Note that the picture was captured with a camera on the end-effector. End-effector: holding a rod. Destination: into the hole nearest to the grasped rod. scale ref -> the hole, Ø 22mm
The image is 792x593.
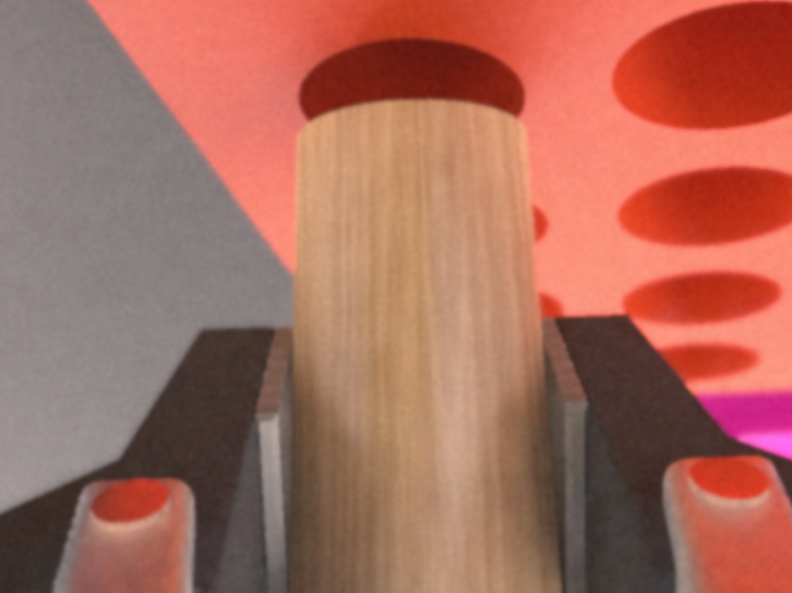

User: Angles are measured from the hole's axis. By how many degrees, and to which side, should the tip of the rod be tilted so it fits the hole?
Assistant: 2° to the right

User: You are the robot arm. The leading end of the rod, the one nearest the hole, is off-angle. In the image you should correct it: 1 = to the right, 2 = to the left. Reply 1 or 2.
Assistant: 1

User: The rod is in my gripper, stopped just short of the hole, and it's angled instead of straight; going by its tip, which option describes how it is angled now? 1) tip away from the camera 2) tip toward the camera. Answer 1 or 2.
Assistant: 2

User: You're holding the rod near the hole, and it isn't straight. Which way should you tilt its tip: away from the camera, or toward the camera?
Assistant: away
